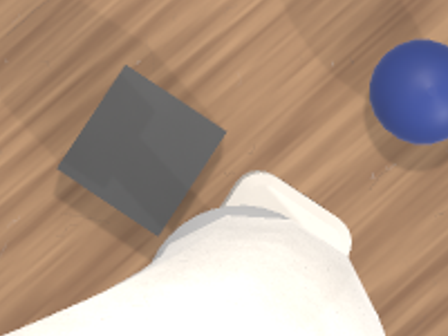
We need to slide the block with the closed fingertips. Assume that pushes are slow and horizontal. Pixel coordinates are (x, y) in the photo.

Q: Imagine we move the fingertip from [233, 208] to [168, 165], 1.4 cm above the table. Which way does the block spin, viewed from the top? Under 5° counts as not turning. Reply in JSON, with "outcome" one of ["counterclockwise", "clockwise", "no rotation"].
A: {"outcome": "no rotation"}

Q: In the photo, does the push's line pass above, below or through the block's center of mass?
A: Through it

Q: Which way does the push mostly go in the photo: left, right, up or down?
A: left
